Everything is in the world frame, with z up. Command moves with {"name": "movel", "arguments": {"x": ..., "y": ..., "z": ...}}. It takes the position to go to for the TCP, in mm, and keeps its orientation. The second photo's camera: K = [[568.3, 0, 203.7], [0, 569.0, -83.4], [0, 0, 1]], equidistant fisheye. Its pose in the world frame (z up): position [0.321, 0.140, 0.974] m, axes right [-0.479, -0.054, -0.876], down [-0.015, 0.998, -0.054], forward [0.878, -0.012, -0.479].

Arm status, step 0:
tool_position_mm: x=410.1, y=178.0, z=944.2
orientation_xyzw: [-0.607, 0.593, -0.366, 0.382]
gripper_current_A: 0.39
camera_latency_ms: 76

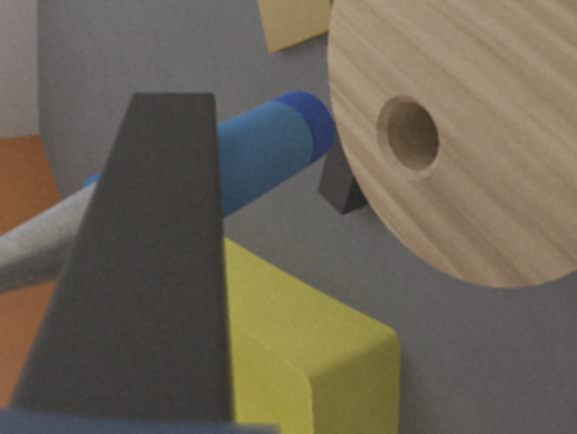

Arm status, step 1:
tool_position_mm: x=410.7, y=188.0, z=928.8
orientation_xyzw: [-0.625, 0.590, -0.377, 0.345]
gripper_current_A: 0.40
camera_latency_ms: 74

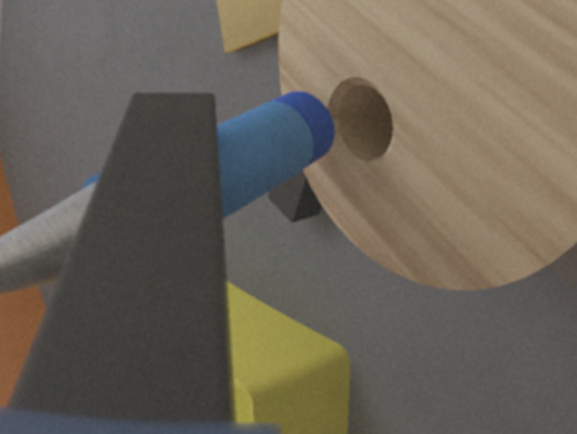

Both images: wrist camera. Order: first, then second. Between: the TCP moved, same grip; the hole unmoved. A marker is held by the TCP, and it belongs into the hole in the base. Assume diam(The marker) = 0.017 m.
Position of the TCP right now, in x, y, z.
x=410.7, y=188.0, z=928.8

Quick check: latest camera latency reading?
74 ms

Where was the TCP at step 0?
x=410.1, y=178.0, z=944.2
